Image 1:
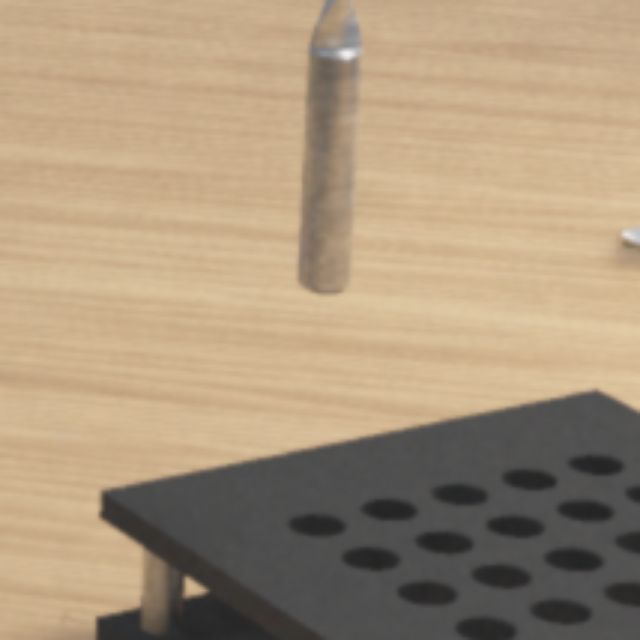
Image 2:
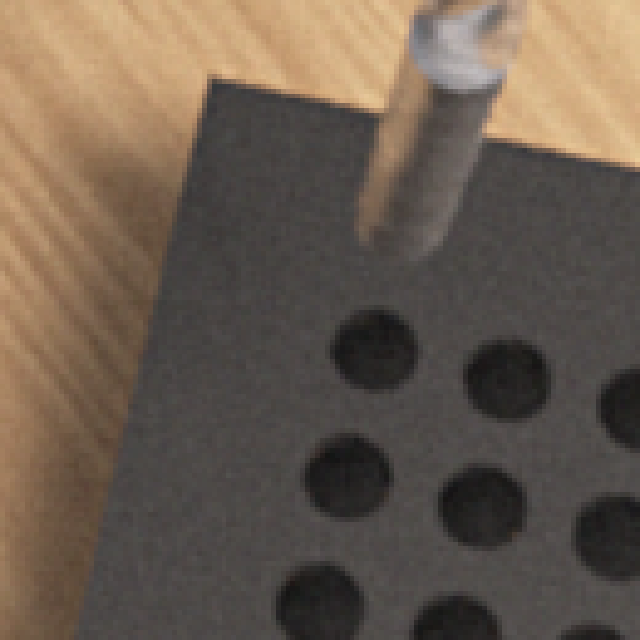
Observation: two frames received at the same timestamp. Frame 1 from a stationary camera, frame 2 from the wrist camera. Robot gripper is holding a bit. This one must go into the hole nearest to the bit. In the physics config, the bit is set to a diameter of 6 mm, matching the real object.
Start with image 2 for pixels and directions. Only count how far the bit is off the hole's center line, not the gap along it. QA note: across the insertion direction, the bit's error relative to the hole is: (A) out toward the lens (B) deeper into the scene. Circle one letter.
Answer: A

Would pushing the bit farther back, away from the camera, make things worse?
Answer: No

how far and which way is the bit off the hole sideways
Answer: 1 mm left

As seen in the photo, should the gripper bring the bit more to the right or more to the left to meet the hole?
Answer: It should bring it more to the right.
